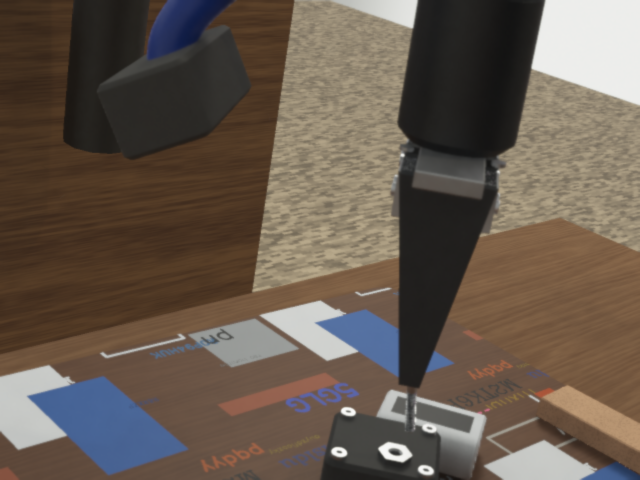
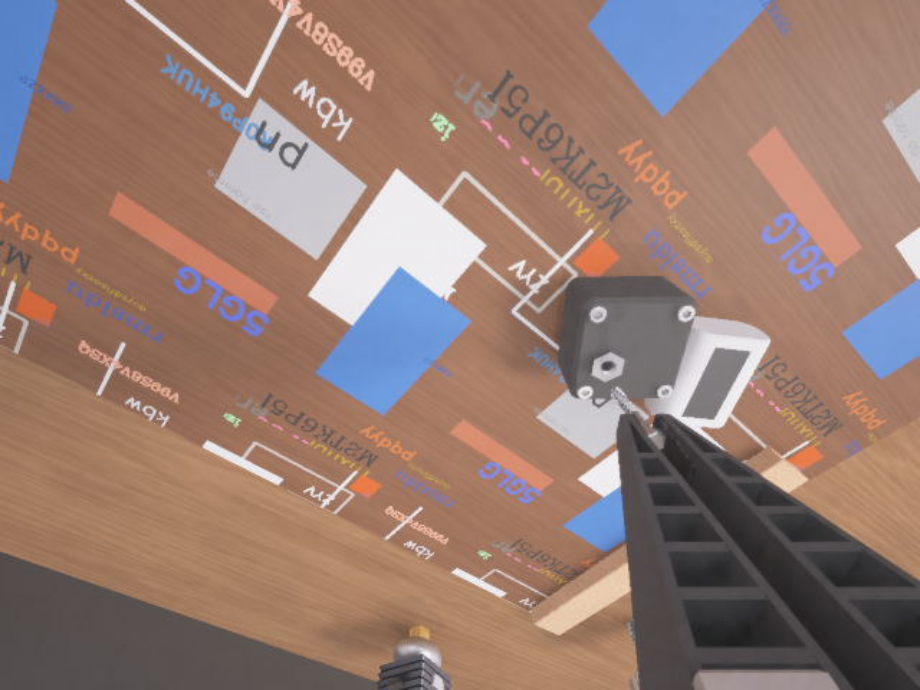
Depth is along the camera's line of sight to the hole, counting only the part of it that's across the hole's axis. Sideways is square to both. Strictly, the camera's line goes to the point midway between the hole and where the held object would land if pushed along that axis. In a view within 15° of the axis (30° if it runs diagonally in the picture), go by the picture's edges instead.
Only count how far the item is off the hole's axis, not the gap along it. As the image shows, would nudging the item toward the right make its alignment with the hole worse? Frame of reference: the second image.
No
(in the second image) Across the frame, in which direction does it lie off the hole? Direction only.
left
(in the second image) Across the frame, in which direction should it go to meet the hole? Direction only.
right
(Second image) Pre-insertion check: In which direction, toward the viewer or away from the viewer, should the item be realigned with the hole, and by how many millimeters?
Toward the viewer, 3 mm
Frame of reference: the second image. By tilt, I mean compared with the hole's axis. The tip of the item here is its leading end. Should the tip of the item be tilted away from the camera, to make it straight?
No
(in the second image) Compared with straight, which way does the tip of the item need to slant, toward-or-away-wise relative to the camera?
Toward the camera
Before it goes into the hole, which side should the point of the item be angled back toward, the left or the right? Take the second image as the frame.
It should be angled back toward the right.
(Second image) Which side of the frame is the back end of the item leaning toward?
Right
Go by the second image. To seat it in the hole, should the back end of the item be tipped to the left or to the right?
left
